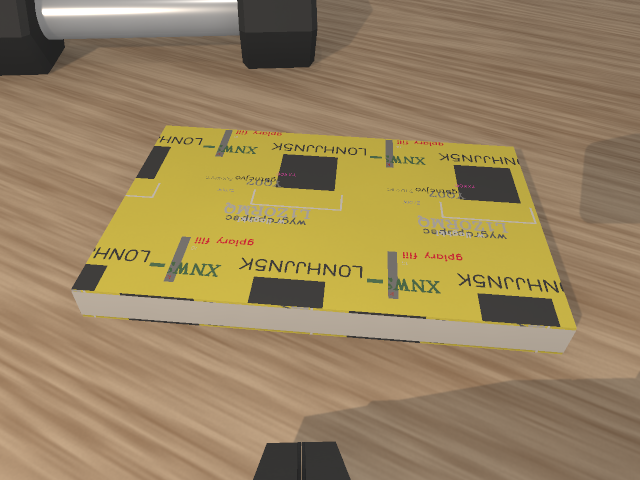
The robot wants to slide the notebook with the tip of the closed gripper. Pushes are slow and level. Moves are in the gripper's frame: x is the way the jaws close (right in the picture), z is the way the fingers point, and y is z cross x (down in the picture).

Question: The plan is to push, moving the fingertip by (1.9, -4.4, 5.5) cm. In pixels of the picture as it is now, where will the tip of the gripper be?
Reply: (355, 249)

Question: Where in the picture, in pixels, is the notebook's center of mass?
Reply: (328, 219)

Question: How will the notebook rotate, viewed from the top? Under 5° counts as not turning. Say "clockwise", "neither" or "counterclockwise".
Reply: counterclockwise
